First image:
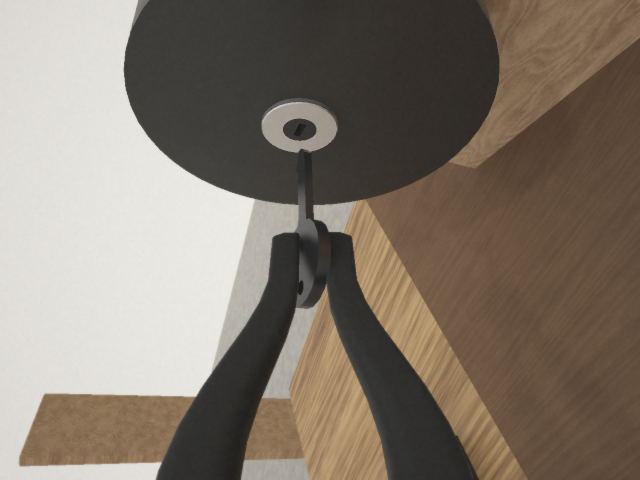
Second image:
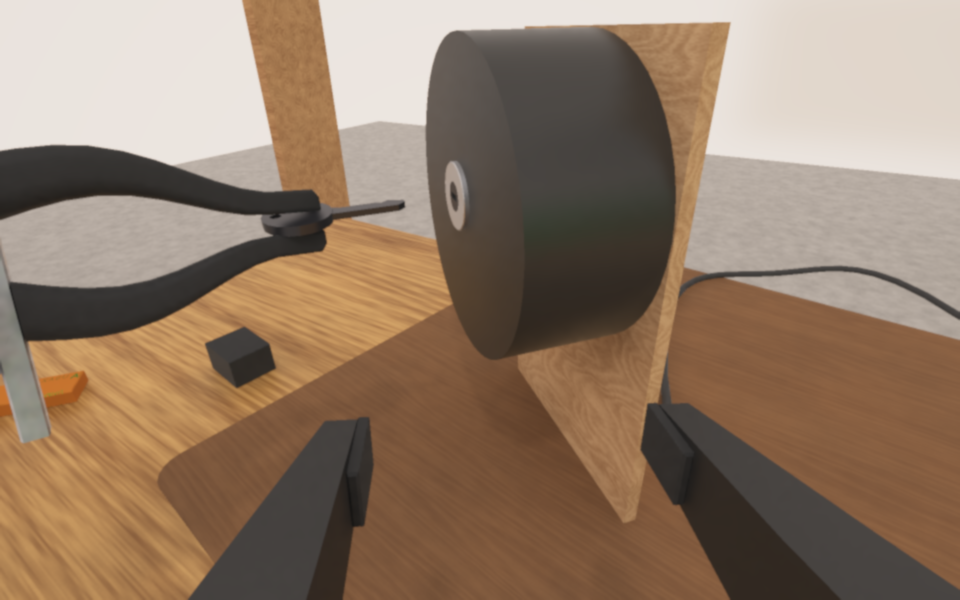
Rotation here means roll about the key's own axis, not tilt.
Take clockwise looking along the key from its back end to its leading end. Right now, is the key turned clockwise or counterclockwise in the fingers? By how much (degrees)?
Clockwise, 24°

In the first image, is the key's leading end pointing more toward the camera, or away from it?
Away

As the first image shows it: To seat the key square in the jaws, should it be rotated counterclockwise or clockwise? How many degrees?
Counterclockwise, 24°

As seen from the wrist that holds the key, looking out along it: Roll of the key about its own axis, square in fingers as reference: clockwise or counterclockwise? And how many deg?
Clockwise, 24°

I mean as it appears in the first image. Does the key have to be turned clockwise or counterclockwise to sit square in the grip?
Counterclockwise
